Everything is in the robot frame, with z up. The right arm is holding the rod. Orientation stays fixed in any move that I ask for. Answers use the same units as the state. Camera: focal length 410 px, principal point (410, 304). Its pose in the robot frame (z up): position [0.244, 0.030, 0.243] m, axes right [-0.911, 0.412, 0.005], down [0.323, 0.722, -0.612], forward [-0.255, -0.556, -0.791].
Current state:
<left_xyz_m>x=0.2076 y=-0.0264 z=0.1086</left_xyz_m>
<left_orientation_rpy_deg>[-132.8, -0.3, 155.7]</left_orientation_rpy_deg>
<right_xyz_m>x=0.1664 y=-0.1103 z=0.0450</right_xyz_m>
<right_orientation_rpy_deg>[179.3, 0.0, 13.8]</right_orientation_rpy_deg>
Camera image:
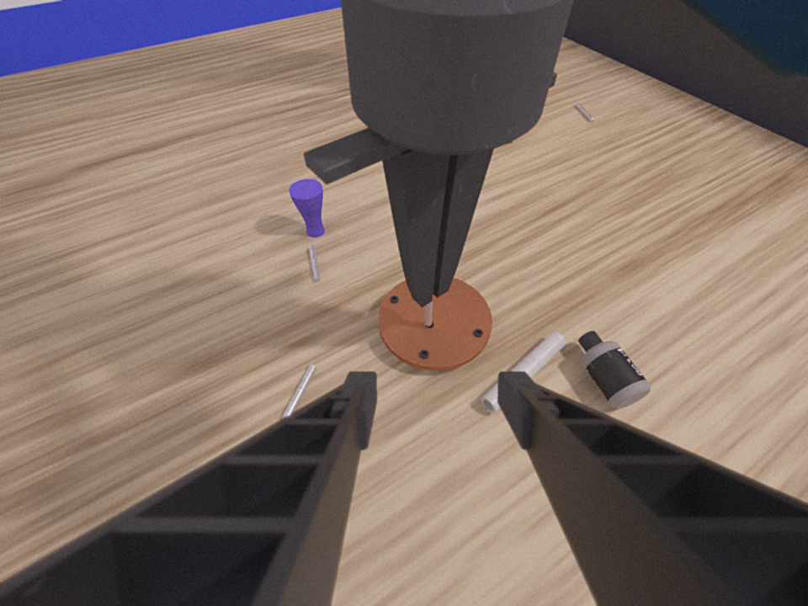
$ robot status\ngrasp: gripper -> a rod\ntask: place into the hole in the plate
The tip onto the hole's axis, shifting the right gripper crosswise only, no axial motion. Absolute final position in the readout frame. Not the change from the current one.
x=0.1649 y=-0.1107 z=0.0450
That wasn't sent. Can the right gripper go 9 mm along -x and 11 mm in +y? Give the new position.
x=0.1574 y=-0.0993 z=0.0450
